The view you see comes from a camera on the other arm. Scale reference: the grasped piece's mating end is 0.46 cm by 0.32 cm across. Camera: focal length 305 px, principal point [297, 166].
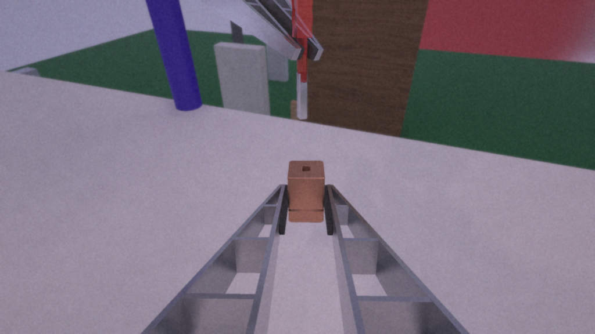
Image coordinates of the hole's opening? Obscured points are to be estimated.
[306, 168]
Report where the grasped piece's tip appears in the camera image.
[302, 117]
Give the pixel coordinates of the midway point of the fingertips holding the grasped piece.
[307, 54]
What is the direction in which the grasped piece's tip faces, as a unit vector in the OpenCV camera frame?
[0.01, 0.90, 0.44]
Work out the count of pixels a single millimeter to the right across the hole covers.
2.2
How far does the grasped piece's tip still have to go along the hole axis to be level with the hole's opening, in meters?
0.0238 m
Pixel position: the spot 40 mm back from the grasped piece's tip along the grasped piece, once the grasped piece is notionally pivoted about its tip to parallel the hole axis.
[301, 8]
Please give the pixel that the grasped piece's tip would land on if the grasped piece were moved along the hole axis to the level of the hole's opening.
[302, 169]
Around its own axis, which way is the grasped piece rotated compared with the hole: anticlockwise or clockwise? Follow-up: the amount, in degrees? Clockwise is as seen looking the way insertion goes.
Can't tell exactly from this view: probably between 1 degree clockwise and 41 degrees anticlockwise. I'd look again from closer, or from another side.
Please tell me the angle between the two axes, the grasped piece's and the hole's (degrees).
0 degrees
